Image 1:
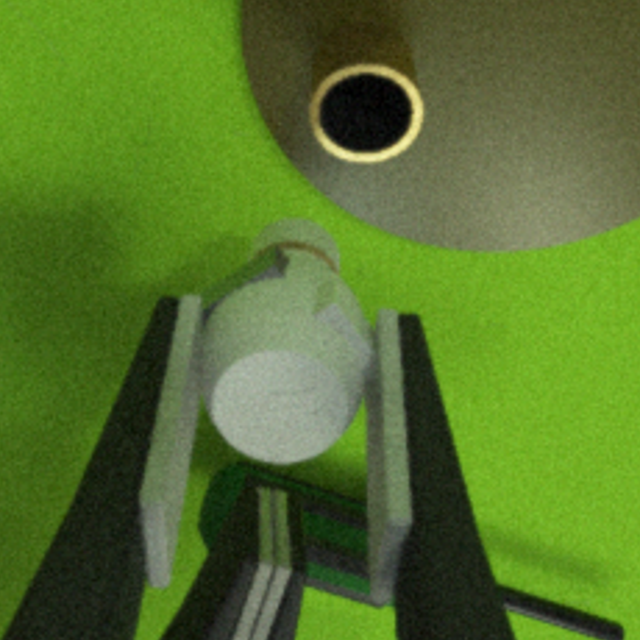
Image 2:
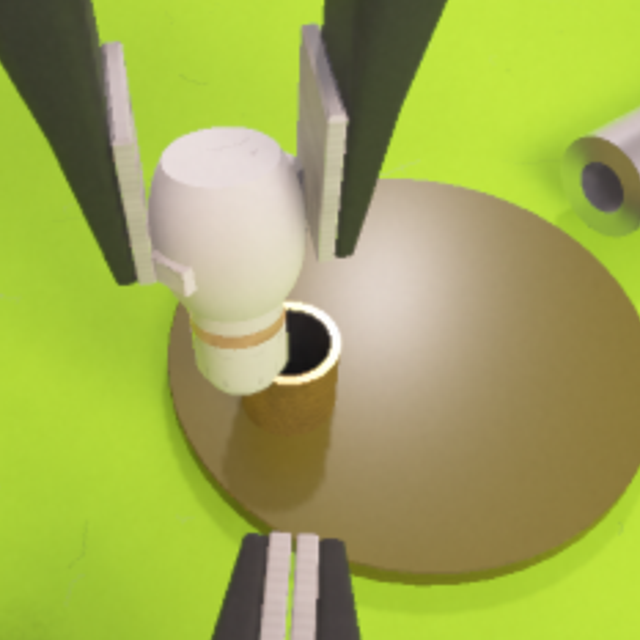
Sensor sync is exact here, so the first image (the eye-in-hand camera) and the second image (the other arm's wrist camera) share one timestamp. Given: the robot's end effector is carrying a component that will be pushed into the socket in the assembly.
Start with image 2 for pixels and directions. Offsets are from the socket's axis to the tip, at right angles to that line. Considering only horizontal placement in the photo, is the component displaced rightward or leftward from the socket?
It's displaced leftward.
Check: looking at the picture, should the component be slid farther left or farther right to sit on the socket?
Farther right
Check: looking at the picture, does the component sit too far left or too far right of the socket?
Too far left
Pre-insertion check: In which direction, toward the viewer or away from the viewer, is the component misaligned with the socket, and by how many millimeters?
Toward the viewer, 17.2 mm
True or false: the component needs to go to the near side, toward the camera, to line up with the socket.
False
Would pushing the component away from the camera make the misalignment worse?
No
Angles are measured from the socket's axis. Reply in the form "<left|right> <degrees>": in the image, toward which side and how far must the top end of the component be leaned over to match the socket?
right 2
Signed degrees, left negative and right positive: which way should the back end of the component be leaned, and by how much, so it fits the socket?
+2°
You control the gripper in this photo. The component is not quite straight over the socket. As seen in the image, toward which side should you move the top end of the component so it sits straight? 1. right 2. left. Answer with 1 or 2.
1
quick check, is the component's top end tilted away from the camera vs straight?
yes
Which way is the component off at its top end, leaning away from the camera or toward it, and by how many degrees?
Away from the camera, 11°
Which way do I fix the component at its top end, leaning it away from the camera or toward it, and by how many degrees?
Toward the camera, 11°
